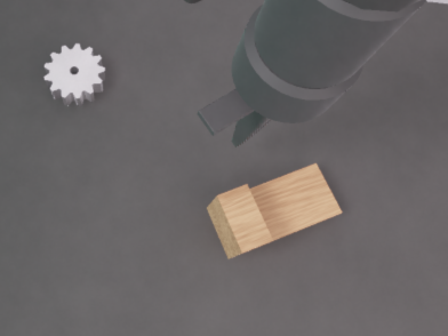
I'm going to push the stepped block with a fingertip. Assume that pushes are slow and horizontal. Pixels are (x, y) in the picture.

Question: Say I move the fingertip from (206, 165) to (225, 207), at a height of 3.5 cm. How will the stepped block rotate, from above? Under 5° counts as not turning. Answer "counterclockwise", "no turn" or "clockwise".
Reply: counterclockwise
